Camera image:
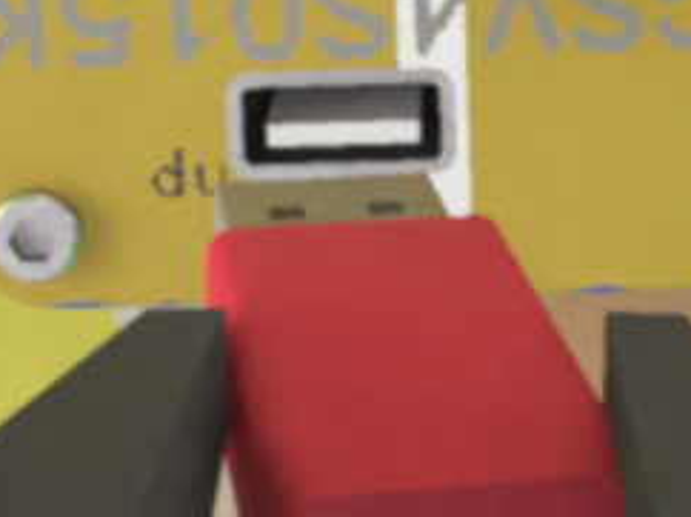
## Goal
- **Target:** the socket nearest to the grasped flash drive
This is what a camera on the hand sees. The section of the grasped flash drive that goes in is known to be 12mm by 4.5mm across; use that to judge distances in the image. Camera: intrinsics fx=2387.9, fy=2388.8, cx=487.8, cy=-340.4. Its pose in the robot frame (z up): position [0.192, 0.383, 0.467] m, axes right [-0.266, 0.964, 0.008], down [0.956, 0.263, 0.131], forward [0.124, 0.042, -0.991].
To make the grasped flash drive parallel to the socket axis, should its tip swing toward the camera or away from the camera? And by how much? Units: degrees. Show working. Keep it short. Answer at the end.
Tip at (322, 214)
30 mm back along its center line: (412, 450)
If it were straight, that would be at (279, 466)
The difference has a component of 30.4 px toward the camera
At about 21.93 px/mm, that's 30.4 / 21.93 = 1.4 mm
Its tail end leans asin(1.4 / 30) = 3° that way, so its tip points away from the camera
Answer: 3° toward
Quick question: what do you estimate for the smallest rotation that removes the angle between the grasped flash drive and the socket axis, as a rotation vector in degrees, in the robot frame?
[10, 4, 0]
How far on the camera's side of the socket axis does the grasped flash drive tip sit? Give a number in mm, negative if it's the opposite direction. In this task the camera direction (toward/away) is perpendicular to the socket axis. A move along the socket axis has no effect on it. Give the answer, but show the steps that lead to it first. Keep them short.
Tip at (322, 214), socket at (341, 123)
Gap along the axis ≈ 19.1 mm
Pushed straight in, it lands at (340, 106)
Its miss has a component of 16.9 px toward the camera
Scale that way ≈ 15.21 px/mm
Offset = 16.9 / 15.21 = 1.1 mm
Answer: 1.1
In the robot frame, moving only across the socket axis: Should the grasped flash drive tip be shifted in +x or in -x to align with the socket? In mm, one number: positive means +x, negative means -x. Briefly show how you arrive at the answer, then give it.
Move right ≈ 0.3 mm, along [-0.10, 0.99, 0.00]
Move away from the camera ≈ 1.1 mm, along [0.99, 0.10, 0.00]
x: 0.3 × -0.1 + 1.1 × 0.99 = 1.1 mm
Answer: 1.1
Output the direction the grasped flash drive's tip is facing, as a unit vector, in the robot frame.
[0.06, -0.18, -0.98]
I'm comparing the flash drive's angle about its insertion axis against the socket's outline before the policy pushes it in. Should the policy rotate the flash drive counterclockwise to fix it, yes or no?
Yes.
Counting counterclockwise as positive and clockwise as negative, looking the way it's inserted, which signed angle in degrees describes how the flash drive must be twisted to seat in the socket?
2°
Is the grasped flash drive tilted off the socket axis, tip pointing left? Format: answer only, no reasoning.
yes
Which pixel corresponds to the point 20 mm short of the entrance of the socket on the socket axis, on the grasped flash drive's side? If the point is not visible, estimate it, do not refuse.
(322, 240)
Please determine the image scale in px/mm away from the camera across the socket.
15.2
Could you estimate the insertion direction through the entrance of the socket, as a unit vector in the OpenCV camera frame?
[-0.01, -0.13, 0.99]
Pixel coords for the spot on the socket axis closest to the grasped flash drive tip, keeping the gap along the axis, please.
(323, 234)
